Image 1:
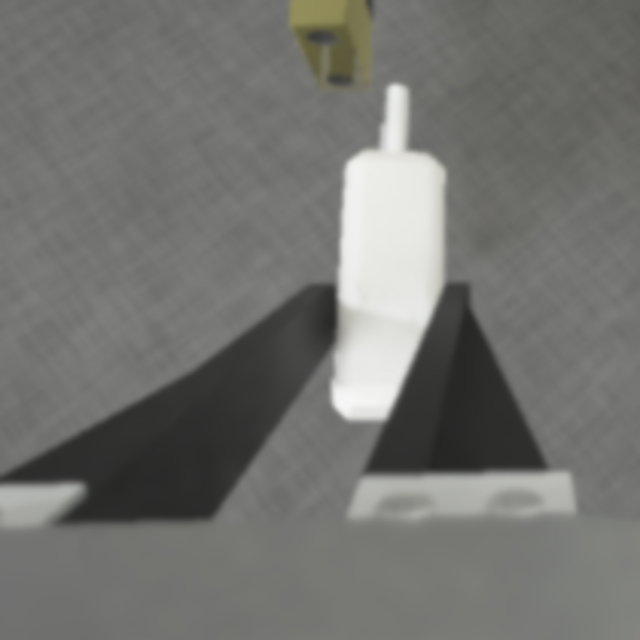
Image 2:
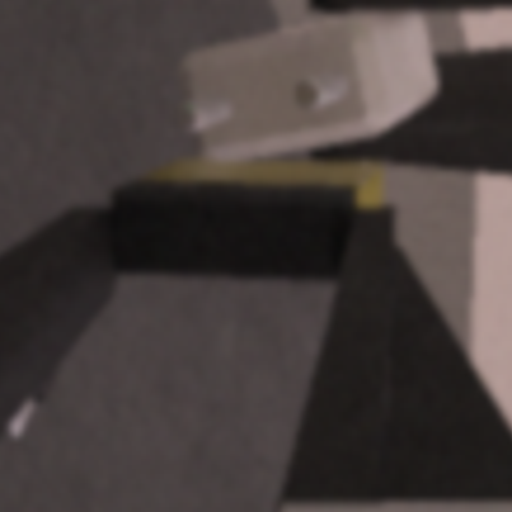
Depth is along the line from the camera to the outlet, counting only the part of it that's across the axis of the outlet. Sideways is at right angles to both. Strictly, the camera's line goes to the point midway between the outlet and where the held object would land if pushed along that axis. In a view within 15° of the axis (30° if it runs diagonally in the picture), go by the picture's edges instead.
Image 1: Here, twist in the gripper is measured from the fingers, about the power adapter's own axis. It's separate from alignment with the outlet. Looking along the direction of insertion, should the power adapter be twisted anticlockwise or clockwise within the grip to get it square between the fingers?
anticlockwise
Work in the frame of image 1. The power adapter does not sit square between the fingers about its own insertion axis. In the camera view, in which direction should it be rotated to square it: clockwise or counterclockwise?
Counterclockwise
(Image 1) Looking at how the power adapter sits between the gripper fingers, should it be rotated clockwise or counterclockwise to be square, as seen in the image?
Counterclockwise
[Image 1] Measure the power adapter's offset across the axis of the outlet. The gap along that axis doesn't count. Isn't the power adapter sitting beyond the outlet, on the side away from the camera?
Yes
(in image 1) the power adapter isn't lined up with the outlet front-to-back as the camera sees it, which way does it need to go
forward, toward the camera
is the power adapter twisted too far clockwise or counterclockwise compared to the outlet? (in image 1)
clockwise
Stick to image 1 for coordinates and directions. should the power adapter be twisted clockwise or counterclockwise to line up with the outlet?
counterclockwise
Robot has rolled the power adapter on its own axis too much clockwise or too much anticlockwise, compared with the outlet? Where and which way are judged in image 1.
clockwise
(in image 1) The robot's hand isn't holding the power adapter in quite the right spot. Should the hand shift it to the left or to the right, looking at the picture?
It should shift it to the left.
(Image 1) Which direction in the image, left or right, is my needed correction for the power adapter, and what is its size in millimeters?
Left, 13 mm
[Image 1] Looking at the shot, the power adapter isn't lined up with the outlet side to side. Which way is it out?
Right
